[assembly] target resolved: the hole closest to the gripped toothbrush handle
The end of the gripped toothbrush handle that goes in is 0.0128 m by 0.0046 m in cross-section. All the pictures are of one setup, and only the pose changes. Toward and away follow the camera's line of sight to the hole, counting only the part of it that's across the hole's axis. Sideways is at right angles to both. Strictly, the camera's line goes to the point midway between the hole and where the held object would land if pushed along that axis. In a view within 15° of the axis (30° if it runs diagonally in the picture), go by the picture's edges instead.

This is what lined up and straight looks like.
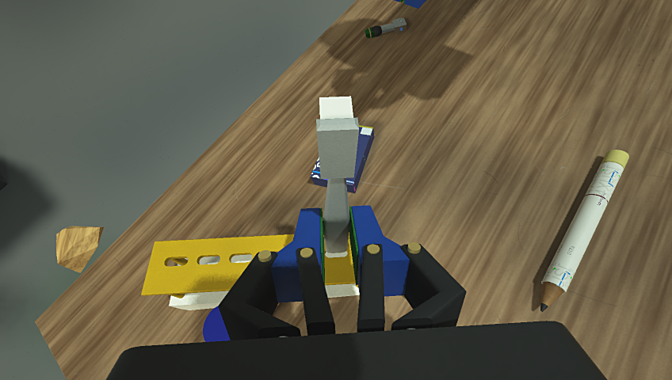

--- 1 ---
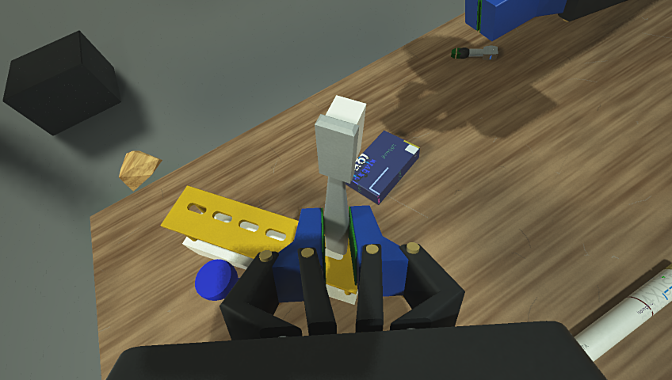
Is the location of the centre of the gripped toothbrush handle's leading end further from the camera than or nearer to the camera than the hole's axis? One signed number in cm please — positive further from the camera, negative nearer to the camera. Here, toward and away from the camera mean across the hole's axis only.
-0.06
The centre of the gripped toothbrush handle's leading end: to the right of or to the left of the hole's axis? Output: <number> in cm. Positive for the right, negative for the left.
0.24
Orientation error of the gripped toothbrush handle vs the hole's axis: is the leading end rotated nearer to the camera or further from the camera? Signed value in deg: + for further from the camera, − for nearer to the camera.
0
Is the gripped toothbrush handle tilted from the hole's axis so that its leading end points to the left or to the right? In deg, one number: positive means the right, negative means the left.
0
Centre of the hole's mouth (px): [332, 253]
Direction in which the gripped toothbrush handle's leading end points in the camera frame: [0.00, 0.48, 0.88]

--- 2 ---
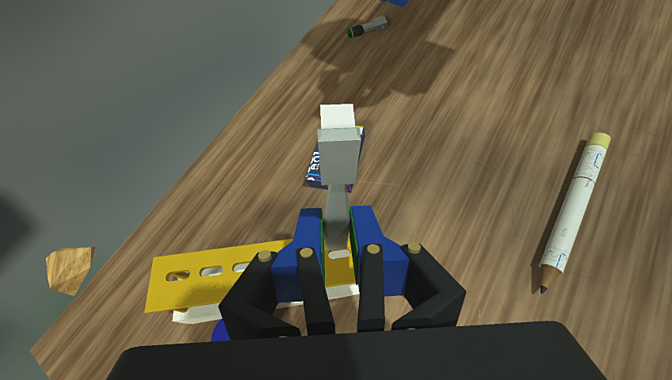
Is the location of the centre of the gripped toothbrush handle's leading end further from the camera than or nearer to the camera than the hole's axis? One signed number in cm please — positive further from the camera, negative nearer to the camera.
0.17
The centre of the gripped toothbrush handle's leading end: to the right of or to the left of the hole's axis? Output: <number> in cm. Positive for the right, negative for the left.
-0.21
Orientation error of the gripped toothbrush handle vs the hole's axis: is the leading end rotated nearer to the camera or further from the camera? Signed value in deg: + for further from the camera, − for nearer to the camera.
3
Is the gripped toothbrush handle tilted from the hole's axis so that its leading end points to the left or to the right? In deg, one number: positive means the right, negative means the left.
0
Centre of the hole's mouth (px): [339, 253]
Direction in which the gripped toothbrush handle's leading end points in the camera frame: [-0.01, 0.44, 0.90]

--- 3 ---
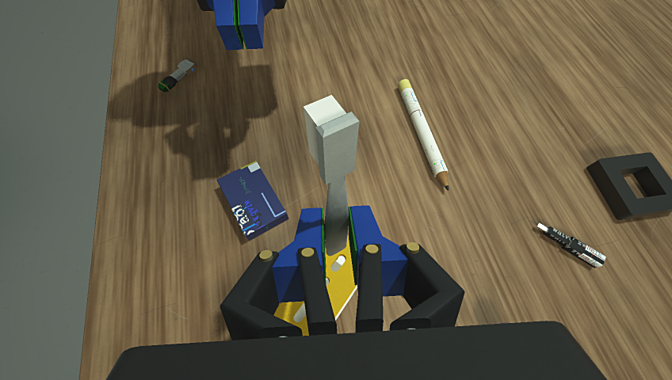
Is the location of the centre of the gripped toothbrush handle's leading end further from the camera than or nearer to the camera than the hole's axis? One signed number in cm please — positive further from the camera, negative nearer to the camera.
-0.34
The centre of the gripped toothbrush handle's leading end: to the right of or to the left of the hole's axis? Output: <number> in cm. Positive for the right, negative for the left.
-0.39
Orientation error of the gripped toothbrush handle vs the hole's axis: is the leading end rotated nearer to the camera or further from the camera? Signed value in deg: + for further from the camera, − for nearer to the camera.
7
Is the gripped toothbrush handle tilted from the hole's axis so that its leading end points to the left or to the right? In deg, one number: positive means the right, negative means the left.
5
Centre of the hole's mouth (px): [338, 262]
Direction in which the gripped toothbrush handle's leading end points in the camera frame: [0.00, 0.48, 0.87]

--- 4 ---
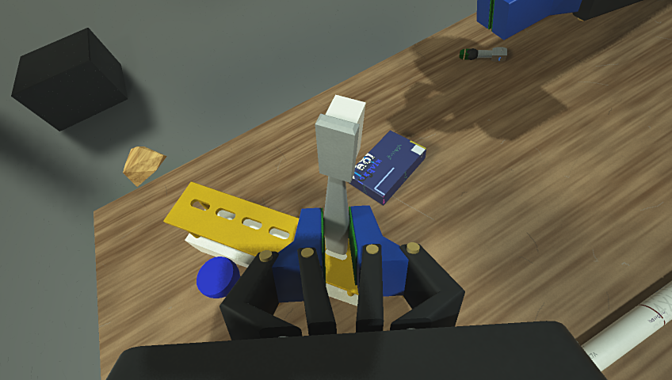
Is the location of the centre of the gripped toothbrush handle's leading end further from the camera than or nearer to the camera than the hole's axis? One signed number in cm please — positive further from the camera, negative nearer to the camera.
0.00
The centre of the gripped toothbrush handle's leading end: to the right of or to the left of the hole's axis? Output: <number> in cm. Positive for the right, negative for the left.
0.01
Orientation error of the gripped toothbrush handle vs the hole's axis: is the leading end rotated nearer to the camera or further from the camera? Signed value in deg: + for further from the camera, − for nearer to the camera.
0
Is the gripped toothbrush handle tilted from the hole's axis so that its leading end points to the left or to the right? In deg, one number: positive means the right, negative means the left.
0
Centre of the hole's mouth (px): [336, 253]
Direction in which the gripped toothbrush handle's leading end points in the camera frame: [0.00, 0.48, 0.87]

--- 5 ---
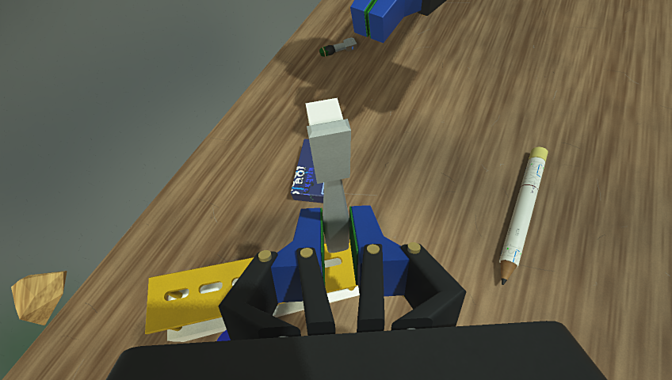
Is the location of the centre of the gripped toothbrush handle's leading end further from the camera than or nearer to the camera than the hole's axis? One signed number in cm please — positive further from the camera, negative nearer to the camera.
0.09
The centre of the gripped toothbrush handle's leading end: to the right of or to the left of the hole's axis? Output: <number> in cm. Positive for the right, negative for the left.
0.14
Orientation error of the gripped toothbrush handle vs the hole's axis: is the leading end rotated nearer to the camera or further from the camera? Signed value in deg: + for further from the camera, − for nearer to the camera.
5
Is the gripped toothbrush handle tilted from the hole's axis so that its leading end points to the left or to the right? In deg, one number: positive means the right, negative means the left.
7
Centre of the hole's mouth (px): [332, 261]
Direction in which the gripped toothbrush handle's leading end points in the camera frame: [0.03, 0.47, 0.88]

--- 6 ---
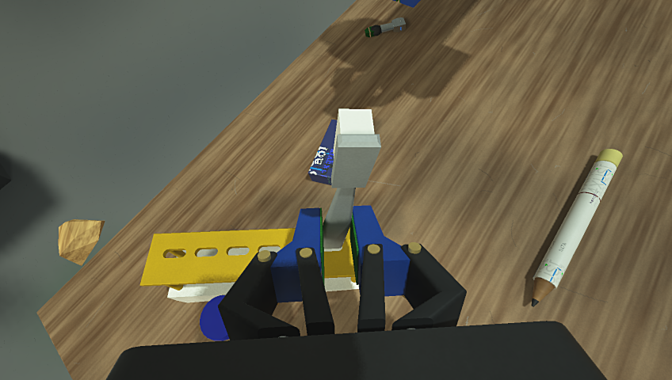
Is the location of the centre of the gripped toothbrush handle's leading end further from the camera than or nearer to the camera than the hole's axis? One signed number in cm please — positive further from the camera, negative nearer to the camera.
-0.16
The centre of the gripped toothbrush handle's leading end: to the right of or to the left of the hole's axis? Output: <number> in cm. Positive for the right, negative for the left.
-0.01
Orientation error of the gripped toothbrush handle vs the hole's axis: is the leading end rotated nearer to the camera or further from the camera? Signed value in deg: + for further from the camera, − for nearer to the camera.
4
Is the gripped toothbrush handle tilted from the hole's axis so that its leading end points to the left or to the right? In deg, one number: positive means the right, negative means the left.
-4
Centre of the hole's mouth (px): [331, 246]
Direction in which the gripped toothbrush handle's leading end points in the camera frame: [-0.08, 0.42, 0.90]

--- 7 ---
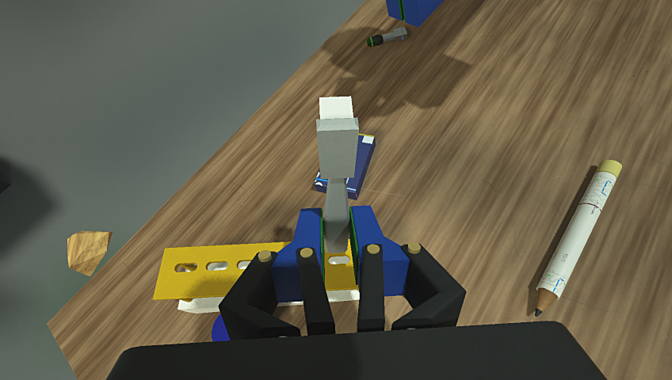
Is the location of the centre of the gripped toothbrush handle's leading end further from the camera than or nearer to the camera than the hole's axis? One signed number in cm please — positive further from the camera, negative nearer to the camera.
0.14
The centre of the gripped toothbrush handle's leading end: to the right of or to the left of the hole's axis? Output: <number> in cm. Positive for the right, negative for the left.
-0.19
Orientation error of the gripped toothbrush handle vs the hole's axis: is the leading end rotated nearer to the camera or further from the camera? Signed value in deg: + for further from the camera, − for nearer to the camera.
0
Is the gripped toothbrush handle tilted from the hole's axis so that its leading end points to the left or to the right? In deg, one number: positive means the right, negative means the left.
0
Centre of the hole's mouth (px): [339, 259]
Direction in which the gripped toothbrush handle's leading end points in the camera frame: [0.00, 0.48, 0.87]
